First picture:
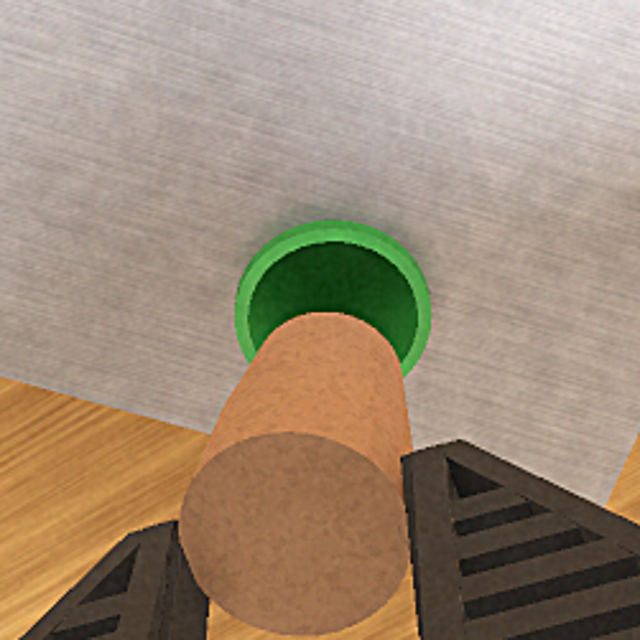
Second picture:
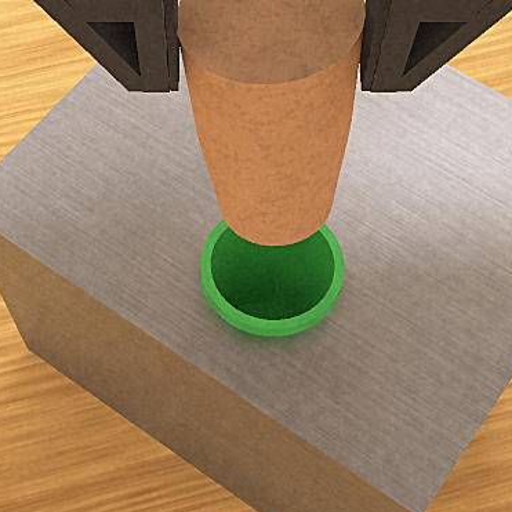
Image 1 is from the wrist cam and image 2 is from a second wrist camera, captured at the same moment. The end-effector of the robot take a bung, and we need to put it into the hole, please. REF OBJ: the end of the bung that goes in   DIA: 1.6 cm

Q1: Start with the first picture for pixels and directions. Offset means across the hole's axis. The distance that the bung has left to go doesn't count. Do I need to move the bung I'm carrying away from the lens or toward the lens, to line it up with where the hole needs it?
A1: I need to move it away from the lens.
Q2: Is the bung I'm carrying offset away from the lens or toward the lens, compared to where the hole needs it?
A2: It's offset toward the lens.
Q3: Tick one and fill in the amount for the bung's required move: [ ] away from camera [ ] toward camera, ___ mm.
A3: Away from camera, 0.7 mm
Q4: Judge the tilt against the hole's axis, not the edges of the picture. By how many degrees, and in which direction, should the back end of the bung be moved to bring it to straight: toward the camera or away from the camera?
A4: 3°, away from the camera
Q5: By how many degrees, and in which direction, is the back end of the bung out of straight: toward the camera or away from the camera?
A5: 3°, toward the camera
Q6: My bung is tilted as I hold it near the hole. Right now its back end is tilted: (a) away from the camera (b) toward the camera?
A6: b
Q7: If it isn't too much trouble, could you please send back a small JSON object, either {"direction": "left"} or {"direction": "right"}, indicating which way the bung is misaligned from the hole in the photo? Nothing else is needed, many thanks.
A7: {"direction": "left"}
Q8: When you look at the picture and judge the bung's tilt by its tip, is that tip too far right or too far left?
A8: The tip is too far right.
